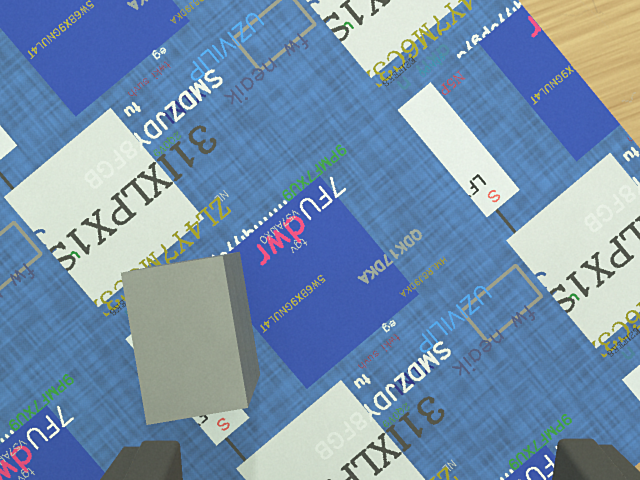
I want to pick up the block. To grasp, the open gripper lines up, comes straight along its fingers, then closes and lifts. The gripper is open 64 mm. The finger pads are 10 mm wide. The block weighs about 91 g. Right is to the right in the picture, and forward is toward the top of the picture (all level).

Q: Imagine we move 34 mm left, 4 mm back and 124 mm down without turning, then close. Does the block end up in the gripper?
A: No.

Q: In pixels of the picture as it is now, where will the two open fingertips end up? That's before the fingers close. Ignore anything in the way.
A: (175, 342) and (329, 342)
